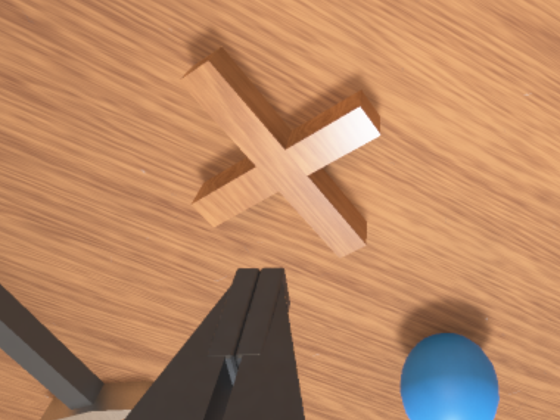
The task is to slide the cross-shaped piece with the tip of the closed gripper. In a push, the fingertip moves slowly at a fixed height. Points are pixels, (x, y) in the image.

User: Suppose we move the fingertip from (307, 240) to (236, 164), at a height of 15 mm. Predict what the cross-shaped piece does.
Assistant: It slides, and turns clockwise by about 25° (seen from above).
